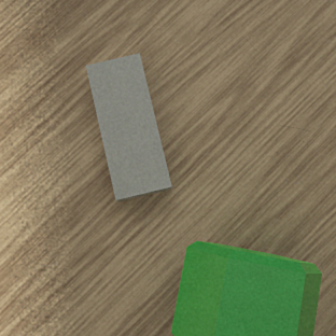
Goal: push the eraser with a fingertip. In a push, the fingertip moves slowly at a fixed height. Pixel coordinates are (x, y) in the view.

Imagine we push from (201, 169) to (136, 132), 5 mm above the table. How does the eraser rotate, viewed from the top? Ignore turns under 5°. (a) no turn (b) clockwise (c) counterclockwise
b
